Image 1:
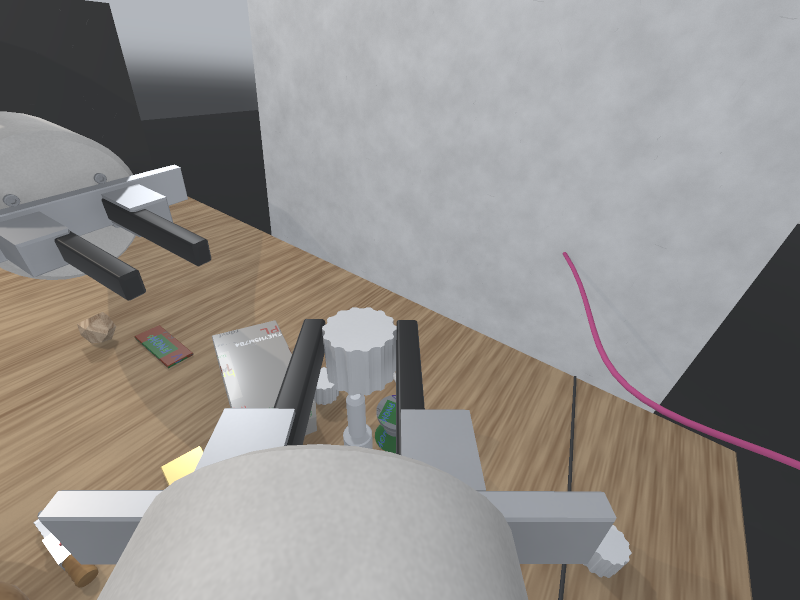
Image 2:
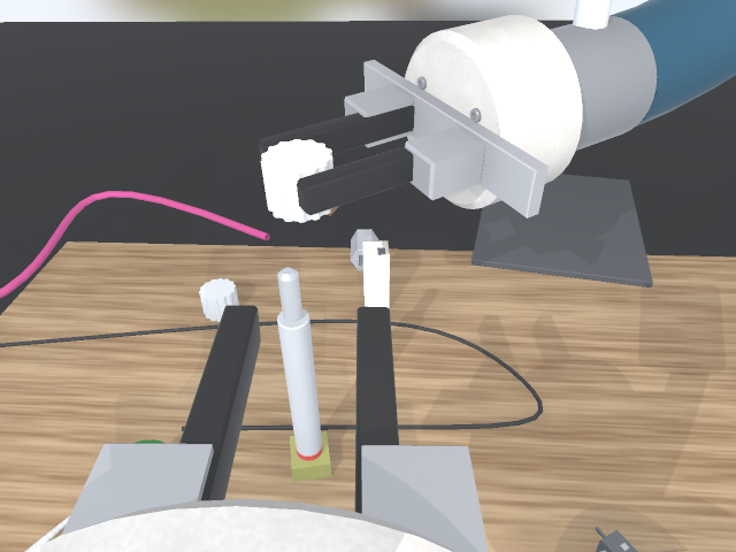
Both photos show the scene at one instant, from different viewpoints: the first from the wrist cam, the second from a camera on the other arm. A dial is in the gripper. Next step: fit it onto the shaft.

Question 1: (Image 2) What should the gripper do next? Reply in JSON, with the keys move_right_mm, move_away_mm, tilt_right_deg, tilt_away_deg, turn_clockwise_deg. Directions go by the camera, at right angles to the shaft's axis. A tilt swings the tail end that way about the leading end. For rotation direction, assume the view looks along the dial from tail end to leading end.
{"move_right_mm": -8.0, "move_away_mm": -7.7, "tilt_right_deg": 1, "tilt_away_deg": 0, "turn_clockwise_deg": 0}
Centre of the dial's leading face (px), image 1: (361, 370)
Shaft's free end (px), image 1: (355, 395)
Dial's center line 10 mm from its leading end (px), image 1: (360, 348)
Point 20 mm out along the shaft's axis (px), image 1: (353, 360)
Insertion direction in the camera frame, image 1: [-0.02, 0.83, 0.55]
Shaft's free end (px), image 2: (287, 270)
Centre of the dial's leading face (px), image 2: (301, 202)
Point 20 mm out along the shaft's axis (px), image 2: (282, 228)
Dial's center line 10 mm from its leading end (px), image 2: (299, 179)
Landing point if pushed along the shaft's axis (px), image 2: (306, 256)
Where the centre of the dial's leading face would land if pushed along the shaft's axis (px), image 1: (363, 415)
